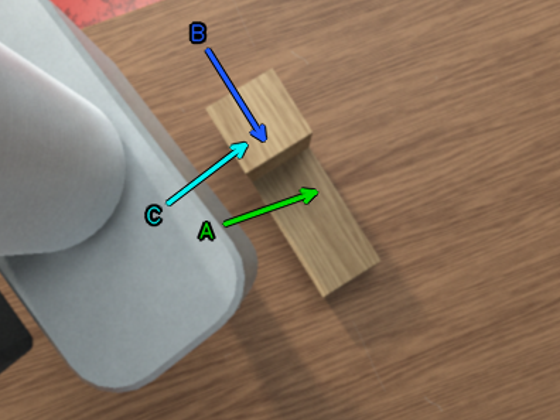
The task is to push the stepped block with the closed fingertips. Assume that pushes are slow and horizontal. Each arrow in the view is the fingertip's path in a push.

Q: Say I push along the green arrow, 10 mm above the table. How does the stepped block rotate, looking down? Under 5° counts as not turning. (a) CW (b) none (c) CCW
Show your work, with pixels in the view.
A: The push goes from [225, 223] to [314, 192].
In the view, it goes mostly right.
The center of mass is at [283, 168].
The push's line passes below the center of mass.
Pushing right, below the center of mass, turns it counterclockwise.
Answer: c
